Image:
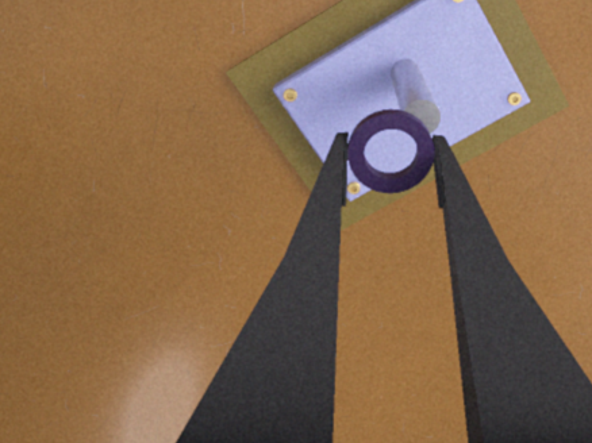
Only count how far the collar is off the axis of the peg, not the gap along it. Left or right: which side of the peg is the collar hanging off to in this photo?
left

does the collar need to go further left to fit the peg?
no

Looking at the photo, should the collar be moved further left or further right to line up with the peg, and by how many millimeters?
Further right, 11.2 mm
